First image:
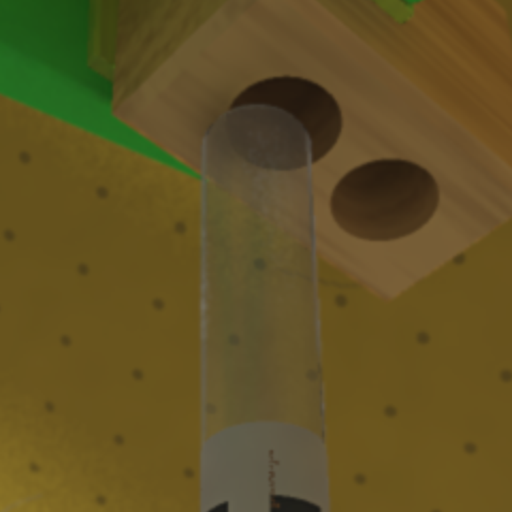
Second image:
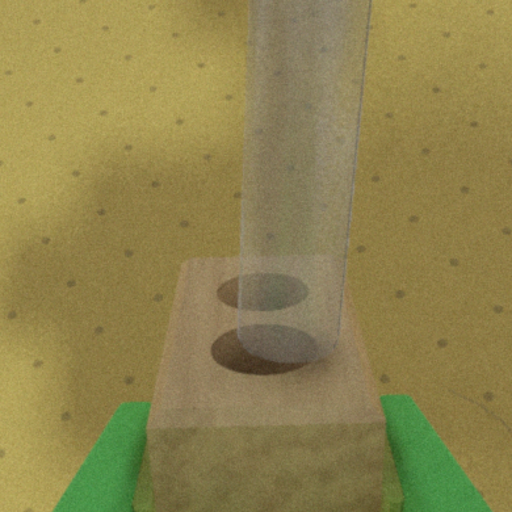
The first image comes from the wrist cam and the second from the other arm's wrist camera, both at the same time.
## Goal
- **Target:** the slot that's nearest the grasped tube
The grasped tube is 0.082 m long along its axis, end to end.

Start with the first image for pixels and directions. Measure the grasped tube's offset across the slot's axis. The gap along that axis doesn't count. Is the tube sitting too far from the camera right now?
Yes
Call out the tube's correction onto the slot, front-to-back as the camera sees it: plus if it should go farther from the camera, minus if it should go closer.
-0.8 mm
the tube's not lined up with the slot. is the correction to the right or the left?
to the right
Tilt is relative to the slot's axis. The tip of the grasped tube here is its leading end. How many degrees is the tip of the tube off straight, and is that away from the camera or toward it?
6°, toward the camera
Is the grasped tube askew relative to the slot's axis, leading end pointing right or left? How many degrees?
0°
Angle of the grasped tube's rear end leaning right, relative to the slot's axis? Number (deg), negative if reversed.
0
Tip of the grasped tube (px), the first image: (256, 141)
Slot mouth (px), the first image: (283, 125)
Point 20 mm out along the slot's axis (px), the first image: (289, 254)
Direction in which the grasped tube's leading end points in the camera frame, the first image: [-0.02, -0.89, 0.46]
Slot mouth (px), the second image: (264, 348)
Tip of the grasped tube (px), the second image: (287, 343)
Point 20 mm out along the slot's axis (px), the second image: (259, 187)
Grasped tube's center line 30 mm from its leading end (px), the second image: (305, 77)
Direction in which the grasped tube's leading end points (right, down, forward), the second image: [-0.05, 0.90, 0.42]
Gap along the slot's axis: 1.5 mm
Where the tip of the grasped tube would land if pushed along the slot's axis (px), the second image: (287, 353)
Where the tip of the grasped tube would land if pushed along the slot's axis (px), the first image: (255, 132)
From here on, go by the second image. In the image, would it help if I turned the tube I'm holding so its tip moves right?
Yes
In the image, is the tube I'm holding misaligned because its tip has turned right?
No
